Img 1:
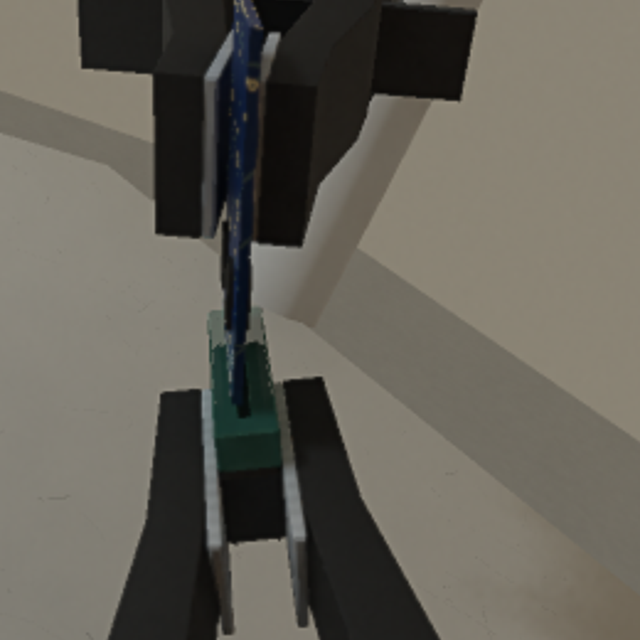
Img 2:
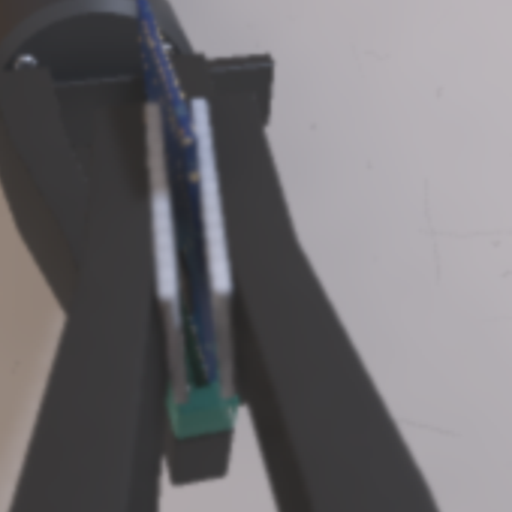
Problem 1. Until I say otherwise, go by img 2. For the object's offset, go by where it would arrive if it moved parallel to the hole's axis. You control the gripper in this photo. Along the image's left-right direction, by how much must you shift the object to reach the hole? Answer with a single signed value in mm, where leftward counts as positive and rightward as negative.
+1.4 mm

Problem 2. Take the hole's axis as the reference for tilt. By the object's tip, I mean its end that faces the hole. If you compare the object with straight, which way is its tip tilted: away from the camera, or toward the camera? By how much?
Away from the camera, 2 degrees

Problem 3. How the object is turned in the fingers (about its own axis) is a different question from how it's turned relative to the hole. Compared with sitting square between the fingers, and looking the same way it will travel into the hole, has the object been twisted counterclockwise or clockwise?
counterclockwise

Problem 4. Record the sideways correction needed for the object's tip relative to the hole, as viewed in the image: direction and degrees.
Left, 7°

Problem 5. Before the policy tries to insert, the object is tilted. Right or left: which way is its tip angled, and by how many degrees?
Right, 7 degrees

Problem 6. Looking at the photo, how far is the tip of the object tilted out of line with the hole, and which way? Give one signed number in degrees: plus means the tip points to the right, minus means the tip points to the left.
7°
